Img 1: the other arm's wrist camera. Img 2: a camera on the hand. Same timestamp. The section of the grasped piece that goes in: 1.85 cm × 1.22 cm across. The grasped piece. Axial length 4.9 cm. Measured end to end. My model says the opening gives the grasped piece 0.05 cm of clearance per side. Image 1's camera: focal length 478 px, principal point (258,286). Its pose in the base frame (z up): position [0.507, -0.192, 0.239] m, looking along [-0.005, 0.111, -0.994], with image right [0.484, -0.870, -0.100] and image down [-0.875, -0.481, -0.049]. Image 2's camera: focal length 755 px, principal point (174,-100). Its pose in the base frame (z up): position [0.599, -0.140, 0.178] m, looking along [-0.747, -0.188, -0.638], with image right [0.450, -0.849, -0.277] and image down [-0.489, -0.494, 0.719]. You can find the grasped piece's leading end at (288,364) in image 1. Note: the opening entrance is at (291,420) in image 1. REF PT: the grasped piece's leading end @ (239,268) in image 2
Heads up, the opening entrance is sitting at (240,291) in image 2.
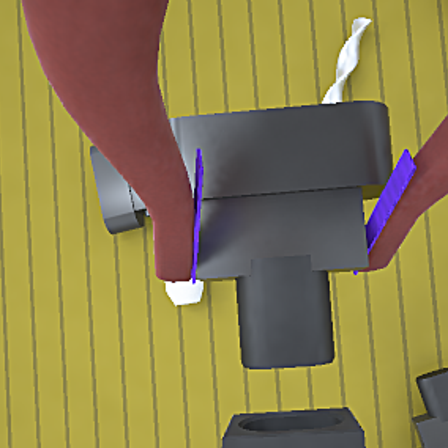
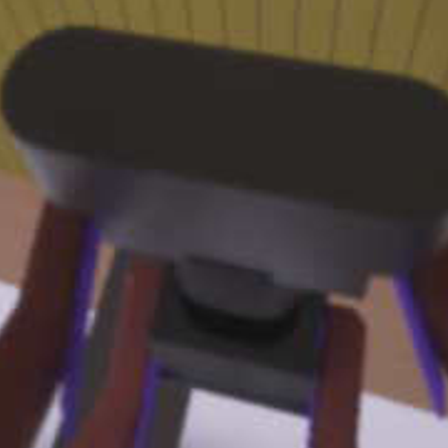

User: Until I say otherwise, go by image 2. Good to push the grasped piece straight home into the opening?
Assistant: Yes. It's lined up and straight, so guide it straight in.
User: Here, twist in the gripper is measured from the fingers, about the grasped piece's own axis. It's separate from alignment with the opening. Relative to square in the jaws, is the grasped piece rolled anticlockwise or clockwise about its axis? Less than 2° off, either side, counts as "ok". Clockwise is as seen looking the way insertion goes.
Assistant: clockwise
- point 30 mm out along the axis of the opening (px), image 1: (280,269)
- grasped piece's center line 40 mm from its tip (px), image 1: (273,164)
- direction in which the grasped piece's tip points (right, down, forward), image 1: [0.07, 1.00, -0.04]
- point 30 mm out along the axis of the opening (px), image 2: (233,221)
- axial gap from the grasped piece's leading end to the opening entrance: 11.1 mm
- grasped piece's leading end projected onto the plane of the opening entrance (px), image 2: (241,291)
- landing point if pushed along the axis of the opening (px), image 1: (292,420)
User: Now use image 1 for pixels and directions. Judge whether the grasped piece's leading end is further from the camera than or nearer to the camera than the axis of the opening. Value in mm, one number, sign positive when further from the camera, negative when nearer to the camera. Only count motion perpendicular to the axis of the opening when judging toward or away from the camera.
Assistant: 0.0
